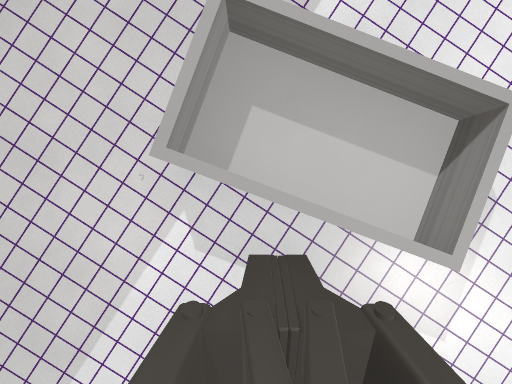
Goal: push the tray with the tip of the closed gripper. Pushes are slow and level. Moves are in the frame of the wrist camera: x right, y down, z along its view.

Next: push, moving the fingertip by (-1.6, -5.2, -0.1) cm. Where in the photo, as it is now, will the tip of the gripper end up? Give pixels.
(229, 131)

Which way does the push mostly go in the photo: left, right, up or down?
up

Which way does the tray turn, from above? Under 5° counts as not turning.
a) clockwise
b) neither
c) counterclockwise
a

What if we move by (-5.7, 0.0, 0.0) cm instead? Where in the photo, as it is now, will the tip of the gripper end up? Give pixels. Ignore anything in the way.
(109, 281)

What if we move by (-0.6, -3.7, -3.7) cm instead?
(260, 160)
